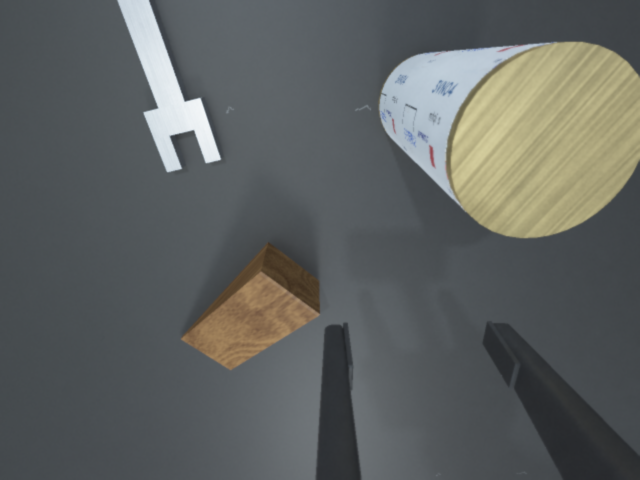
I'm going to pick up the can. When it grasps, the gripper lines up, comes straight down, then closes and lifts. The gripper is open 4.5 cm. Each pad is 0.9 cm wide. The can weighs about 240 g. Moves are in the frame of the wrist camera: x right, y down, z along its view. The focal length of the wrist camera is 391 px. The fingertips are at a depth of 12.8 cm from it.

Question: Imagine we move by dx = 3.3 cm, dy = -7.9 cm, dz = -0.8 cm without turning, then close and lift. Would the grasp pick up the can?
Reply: No

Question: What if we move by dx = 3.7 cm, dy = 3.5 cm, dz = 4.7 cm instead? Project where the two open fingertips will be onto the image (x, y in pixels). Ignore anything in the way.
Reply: (423, 385) and (522, 384)

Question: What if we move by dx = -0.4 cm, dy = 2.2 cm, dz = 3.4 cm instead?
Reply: (331, 367) and (440, 366)
